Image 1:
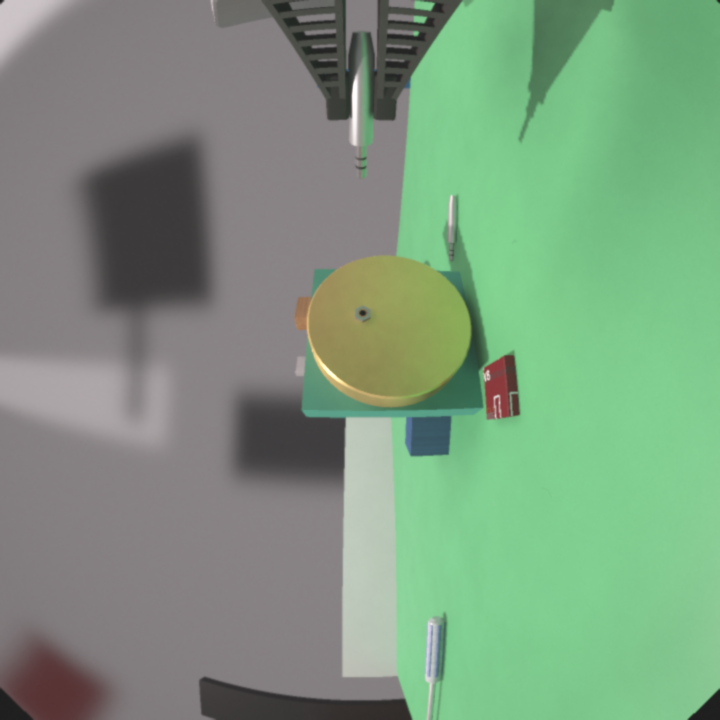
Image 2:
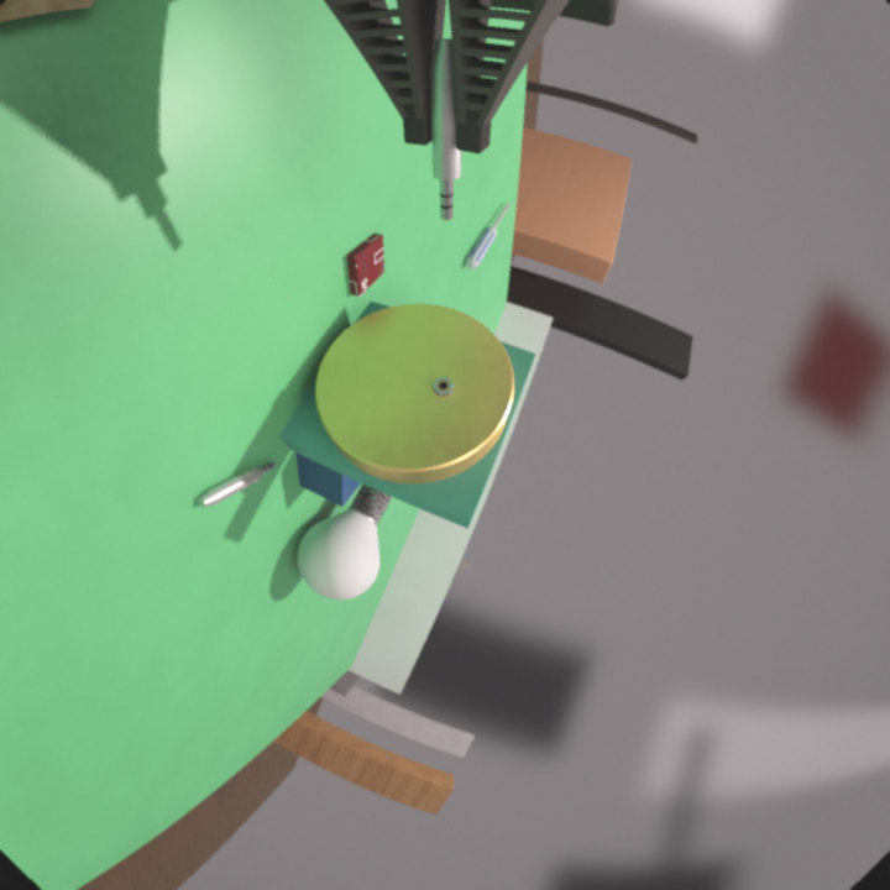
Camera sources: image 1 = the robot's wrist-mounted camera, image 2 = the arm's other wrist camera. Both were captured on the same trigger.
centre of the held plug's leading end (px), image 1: (361, 177)
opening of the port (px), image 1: (362, 313)
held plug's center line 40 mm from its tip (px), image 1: (361, 63)
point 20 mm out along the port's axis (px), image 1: (363, 292)
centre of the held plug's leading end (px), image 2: (446, 218)
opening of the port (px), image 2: (443, 385)
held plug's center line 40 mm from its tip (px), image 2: (447, 78)
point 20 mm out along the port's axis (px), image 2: (443, 359)
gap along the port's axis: 87.5 mm
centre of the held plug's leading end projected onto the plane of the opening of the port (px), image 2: (445, 386)
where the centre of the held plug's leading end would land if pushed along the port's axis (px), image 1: (360, 313)
